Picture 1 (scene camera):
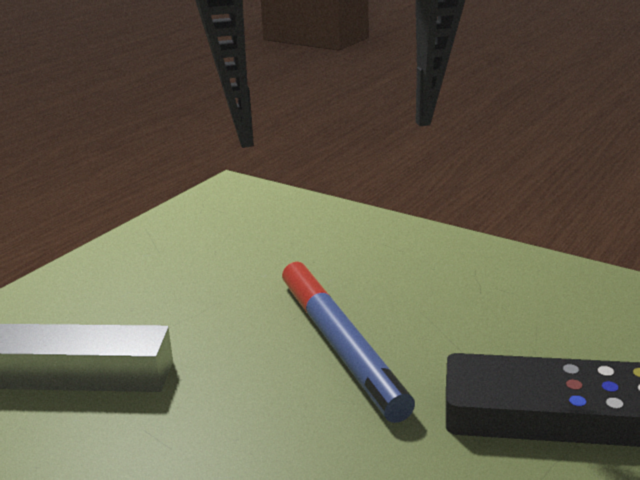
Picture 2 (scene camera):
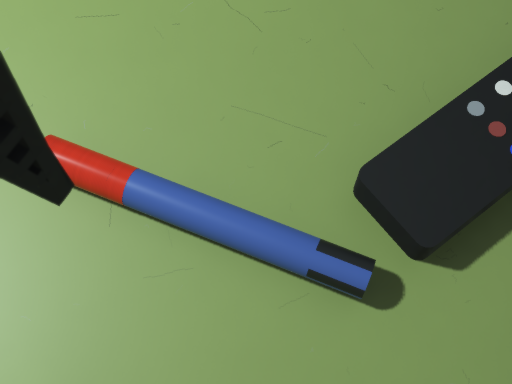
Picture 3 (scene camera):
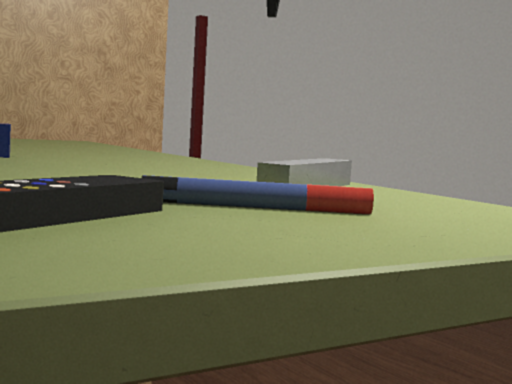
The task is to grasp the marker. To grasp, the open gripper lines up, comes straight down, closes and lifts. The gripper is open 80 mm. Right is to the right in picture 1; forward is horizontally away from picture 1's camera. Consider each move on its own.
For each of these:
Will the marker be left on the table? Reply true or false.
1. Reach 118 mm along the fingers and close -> false
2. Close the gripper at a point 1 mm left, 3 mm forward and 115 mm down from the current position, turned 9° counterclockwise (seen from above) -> false
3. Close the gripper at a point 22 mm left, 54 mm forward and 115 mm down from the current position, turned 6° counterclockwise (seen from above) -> false
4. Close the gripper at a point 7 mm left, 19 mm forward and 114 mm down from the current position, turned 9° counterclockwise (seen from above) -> false
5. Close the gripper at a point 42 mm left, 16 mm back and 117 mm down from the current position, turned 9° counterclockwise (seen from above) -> true
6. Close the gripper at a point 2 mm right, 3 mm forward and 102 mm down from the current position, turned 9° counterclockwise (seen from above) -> true
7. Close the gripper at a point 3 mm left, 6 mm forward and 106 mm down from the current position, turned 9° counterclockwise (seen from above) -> true
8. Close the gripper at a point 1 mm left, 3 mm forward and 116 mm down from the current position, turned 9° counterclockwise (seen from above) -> false
